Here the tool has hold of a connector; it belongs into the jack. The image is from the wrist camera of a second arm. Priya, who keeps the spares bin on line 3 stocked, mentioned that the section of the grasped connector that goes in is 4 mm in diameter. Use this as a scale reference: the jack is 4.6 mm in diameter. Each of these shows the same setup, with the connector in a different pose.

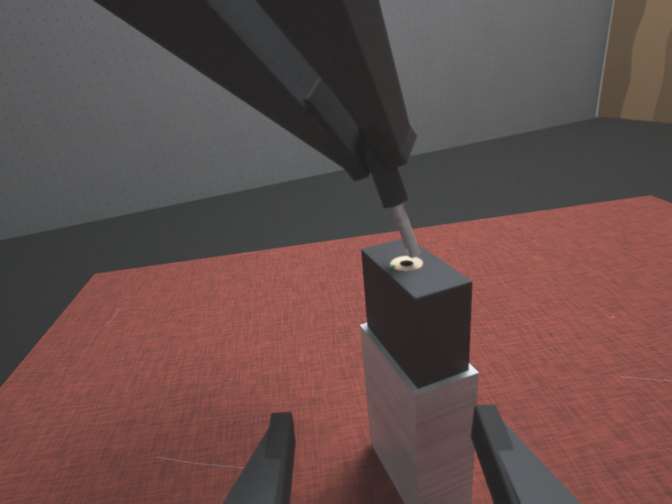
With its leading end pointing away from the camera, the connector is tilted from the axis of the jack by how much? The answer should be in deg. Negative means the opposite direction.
-10

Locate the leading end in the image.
(415, 256)

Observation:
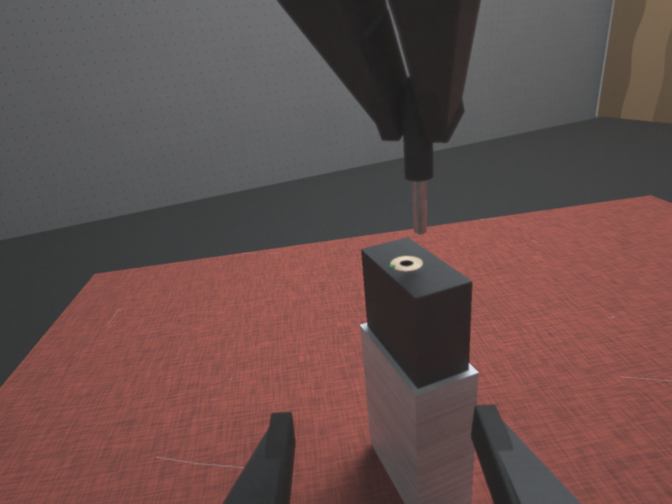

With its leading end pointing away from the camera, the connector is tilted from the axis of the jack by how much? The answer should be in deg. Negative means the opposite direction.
3

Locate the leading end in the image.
(420, 232)

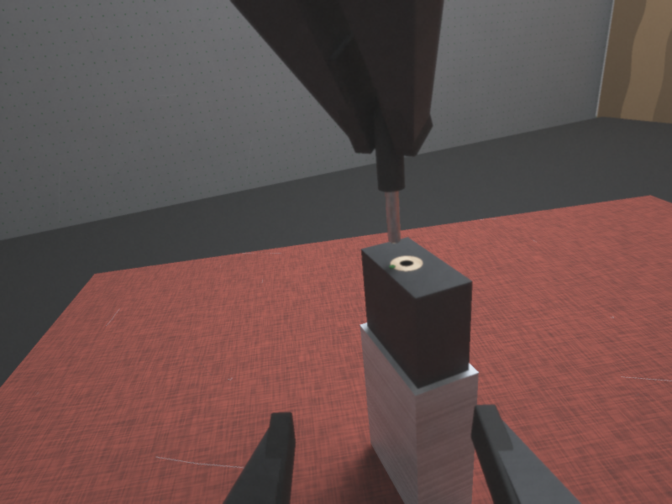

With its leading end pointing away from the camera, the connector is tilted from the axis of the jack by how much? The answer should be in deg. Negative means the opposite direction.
1

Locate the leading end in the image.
(394, 241)

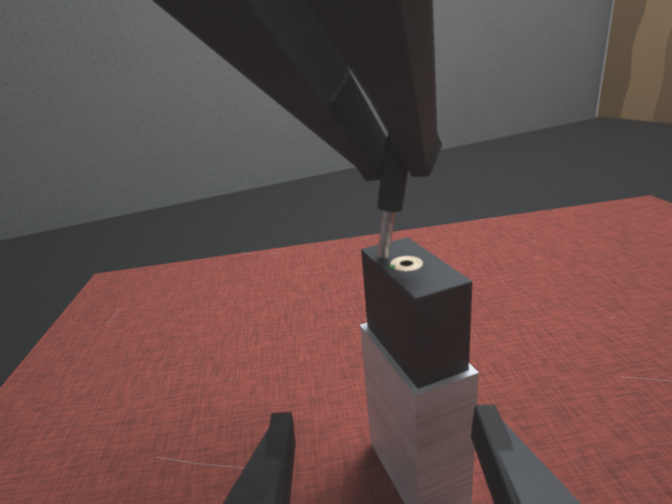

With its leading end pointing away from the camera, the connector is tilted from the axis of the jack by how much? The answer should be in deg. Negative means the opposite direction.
2

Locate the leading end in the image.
(382, 256)
